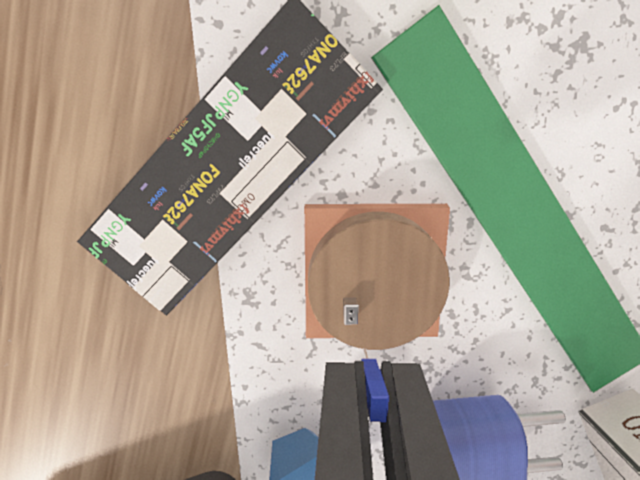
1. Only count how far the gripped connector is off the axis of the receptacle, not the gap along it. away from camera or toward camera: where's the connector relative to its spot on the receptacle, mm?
toward camera, 2 mm
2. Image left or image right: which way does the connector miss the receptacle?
Image right
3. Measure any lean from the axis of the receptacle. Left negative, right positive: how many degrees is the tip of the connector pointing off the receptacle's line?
-2°
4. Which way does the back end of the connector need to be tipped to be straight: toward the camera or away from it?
The back end needs to be tipped away from the camera.
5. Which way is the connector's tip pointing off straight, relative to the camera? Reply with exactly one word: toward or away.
away
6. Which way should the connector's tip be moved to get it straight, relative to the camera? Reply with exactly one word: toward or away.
toward
